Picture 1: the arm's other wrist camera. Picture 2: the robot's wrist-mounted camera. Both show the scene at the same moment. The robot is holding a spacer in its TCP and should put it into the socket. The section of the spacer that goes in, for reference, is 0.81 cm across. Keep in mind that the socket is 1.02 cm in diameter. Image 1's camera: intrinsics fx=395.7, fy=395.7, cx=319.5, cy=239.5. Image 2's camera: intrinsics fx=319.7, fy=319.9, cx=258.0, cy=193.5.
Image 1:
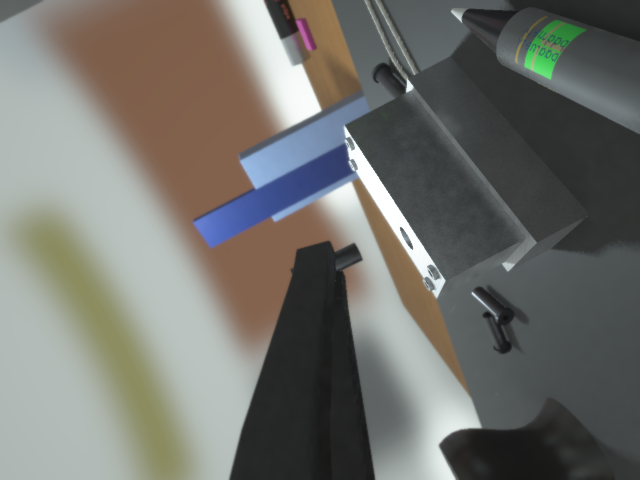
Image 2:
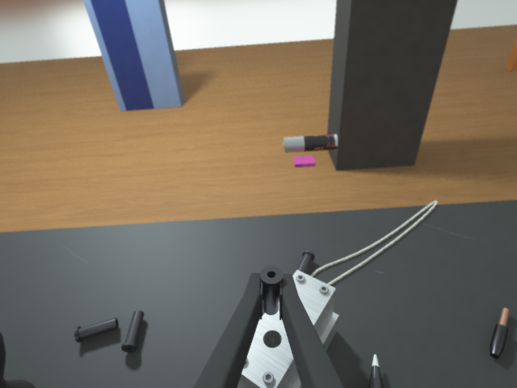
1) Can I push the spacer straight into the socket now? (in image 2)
Not yet. Tilt the spacer's back end 3° left, pivoting on its tip. Move the spacer 6.6 mm toward the camera. Then guide it straight in.
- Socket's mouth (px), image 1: (406, 238)
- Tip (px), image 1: (358, 251)
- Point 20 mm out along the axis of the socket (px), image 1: (360, 262)
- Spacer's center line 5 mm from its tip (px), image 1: (347, 256)
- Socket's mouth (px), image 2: (272, 338)
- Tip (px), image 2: (270, 308)
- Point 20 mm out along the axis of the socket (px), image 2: (270, 317)
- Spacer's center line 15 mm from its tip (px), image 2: (271, 290)
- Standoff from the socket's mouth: 18.3 mm
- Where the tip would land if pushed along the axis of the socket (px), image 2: (272, 327)
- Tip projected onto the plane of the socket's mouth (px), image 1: (398, 230)
